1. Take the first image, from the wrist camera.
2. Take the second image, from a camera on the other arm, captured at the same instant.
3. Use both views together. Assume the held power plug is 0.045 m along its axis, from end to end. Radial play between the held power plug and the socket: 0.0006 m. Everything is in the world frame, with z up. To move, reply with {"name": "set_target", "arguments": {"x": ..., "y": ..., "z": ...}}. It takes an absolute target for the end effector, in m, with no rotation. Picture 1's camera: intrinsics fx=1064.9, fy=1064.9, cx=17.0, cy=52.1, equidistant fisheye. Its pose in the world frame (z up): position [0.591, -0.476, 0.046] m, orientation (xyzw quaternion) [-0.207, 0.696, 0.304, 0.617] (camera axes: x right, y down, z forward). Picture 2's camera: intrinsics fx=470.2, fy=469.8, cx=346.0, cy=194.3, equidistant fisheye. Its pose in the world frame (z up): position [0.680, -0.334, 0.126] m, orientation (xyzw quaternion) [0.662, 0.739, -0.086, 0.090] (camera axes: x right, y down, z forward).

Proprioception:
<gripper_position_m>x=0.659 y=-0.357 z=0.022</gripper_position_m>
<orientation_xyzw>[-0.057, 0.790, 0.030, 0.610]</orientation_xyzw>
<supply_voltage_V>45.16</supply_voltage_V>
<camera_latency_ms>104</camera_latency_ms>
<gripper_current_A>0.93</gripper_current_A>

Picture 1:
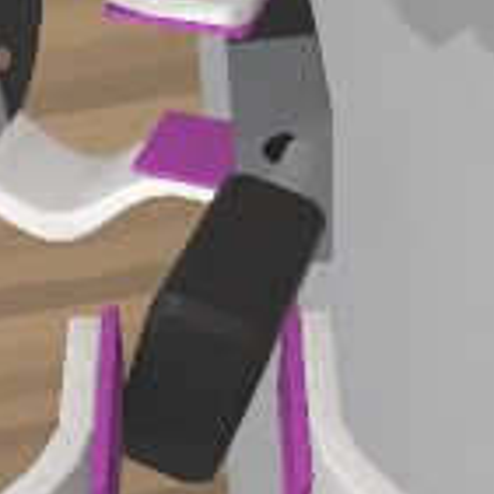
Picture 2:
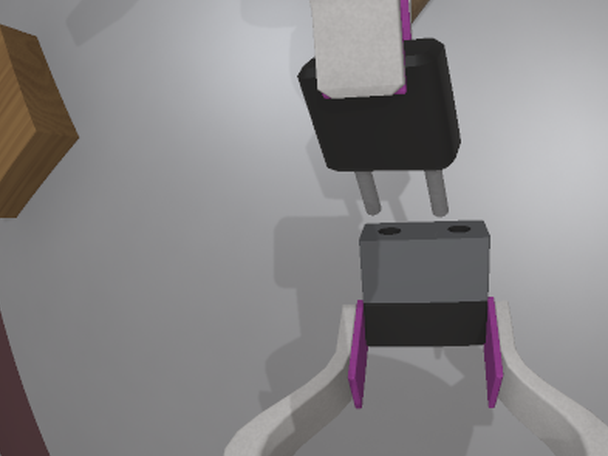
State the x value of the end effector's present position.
0.659 m
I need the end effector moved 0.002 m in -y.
{"name": "set_target", "arguments": {"x": 0.659, "y": -0.359, "z": 0.022}}
